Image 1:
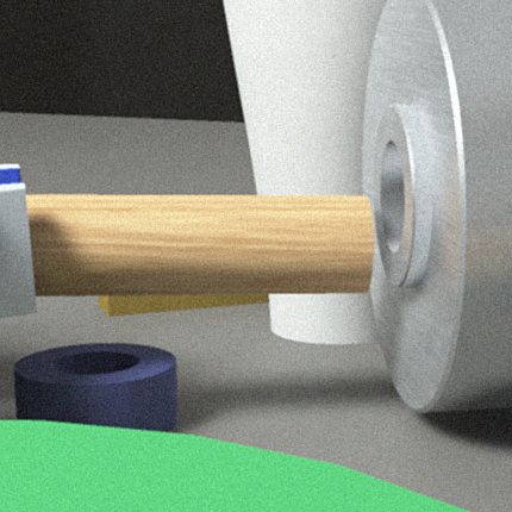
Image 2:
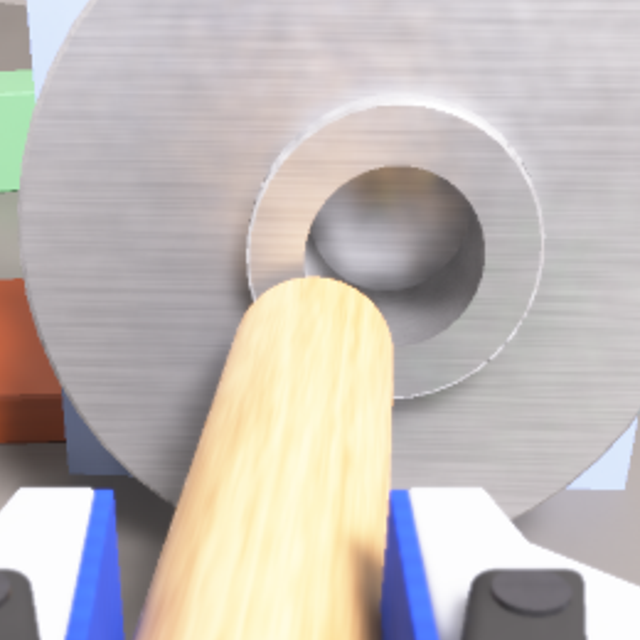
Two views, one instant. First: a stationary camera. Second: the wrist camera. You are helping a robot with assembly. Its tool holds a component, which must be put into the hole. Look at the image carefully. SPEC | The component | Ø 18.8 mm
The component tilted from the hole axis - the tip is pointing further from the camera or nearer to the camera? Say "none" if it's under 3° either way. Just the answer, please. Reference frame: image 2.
none
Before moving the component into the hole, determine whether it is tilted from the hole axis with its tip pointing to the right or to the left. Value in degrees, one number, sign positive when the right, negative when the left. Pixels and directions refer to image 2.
2
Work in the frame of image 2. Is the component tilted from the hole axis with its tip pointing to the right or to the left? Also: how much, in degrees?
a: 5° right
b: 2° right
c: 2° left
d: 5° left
b
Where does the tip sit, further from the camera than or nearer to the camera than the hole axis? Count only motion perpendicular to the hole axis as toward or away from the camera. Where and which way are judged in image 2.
further
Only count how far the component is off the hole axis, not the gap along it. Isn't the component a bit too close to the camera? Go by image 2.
No
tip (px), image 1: (365, 244)
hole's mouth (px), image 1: (392, 196)
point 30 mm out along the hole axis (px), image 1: (230, 201)
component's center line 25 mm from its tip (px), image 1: (235, 245)
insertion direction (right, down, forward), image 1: [0.98, -0.05, 0.21]
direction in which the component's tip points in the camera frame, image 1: [0.98, -0.01, 0.18]
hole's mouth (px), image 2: (394, 260)
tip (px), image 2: (312, 357)
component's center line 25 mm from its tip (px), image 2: (297, 442)
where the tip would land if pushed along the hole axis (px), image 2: (313, 347)
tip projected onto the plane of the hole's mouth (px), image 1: (381, 243)
